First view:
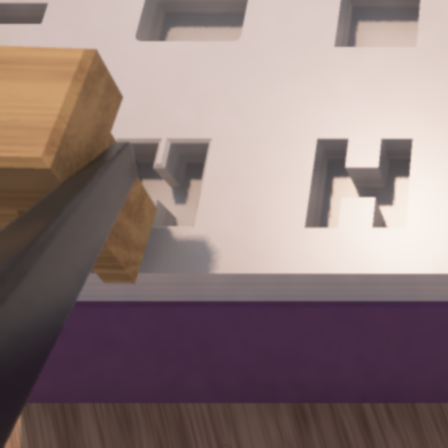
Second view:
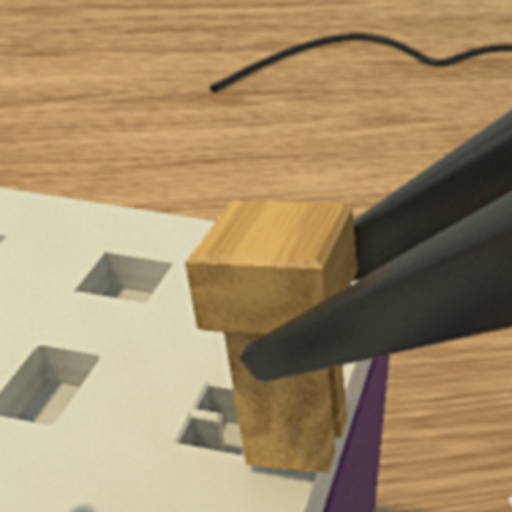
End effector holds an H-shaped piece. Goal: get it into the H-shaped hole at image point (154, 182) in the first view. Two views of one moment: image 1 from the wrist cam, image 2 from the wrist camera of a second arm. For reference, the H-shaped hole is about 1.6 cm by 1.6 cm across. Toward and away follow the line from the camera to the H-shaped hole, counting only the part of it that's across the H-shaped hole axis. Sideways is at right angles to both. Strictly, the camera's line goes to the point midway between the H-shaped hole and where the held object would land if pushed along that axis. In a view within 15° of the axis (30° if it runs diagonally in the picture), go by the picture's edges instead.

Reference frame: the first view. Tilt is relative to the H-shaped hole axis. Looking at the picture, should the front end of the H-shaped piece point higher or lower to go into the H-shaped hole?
higher
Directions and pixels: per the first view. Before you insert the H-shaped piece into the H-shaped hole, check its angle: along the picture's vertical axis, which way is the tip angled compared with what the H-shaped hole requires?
Down
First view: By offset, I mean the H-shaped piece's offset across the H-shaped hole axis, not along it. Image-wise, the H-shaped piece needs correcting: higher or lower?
Higher
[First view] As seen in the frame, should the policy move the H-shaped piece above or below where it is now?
Above
